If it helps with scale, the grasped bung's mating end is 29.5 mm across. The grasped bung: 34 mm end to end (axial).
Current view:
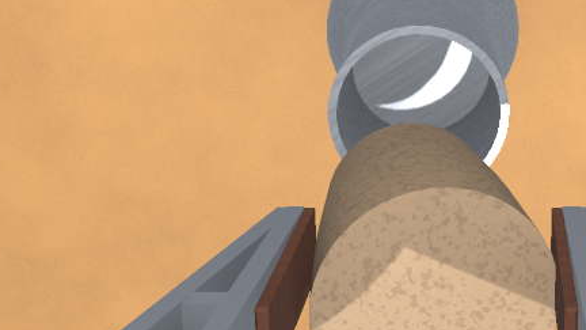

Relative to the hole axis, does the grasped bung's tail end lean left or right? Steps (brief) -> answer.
Leading end at [408, 200]
30 mm back along its center line: [432, 290]
If it were straight, that would be at [402, 293]
The difference has a component of 30.1 px right
At about 7.83 px/mm, that's 30.1 / 7.83 = 3.8 mm
Its tail end leans asin(3.8 / 30) = 7° that way, so its leading end points left
Answer: right
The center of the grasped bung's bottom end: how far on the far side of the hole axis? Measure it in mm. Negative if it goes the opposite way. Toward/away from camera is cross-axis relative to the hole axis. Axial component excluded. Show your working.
Leading end at [408, 200], hole at [419, 113]
Gap along the axis ≈ 27.0 mm
Pushed straight in, it lands at [412, 142]
Its miss has a component of 29.0 px away from the camera
Scale that way ≈ 5.13 px/mm
Offset = 29.0 / 5.13 = 5.7 mm
Answer: 5.7
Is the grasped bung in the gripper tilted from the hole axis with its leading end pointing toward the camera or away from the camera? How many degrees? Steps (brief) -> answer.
If it were straight, the grasped bung would be seen about 23° from end-on
It's seen about 23° from end-on
Its tail end leans 23 - 23 = 0°
Answer: 0 deg
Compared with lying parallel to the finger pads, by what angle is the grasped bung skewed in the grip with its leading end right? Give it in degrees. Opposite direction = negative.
-11
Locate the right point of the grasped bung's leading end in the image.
[487, 199]
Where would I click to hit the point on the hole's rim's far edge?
[414, 190]
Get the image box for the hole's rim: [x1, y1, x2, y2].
[336, 34, 500, 190]
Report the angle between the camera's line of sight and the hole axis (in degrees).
18
